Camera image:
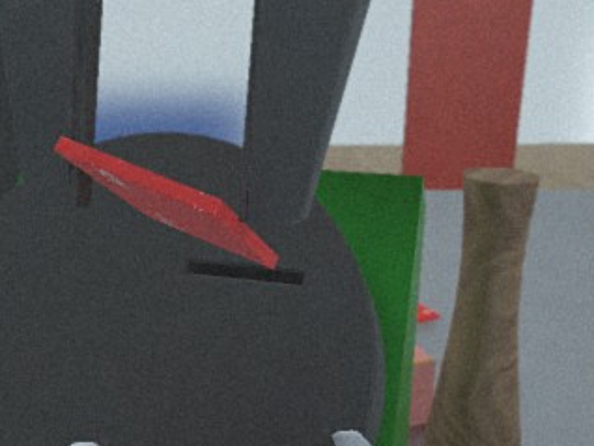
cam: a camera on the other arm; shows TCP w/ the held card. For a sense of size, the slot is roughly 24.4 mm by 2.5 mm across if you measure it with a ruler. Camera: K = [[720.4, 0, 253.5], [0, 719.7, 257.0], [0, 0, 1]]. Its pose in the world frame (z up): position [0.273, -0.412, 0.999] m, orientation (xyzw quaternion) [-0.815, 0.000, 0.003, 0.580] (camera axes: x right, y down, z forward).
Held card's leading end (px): (211, 236)
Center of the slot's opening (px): (243, 272)
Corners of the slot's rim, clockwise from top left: (187, 260), (303, 272), (301, 284), (185, 272)
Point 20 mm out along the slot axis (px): (213, 241)
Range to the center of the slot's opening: 14.4 cm
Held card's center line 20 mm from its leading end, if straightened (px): (169, 191)
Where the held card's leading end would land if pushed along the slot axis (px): (251, 278)
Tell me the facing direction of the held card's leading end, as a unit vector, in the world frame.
[0.24, 0.82, -0.51]
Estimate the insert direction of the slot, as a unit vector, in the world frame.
[0.24, 0.78, -0.57]
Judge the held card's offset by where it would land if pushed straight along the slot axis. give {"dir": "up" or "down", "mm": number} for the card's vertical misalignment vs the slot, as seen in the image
{"dir": "down", "mm": 1.3}
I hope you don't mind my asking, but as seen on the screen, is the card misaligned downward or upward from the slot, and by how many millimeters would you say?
Downward, 1.3 mm
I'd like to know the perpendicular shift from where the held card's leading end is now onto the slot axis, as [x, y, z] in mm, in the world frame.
[-1.6, 1.1, 0.8]
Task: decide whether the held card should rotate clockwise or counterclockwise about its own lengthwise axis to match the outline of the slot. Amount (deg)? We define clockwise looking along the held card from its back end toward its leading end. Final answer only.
17° counterclockwise
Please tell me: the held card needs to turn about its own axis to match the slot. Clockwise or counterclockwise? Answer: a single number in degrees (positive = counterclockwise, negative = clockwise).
17
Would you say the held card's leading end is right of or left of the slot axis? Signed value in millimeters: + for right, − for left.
1.7
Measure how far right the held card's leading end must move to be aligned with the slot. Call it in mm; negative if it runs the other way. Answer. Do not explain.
-1.7
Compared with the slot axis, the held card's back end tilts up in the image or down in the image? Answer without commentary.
Down
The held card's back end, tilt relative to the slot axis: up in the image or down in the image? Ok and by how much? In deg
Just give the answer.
4° down
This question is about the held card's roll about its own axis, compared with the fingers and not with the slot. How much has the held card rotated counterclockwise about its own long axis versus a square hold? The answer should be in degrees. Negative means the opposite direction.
-17
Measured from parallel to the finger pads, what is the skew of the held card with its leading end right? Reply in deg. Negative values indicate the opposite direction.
0
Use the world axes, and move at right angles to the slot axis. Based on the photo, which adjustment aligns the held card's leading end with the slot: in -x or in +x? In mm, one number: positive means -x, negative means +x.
1.6
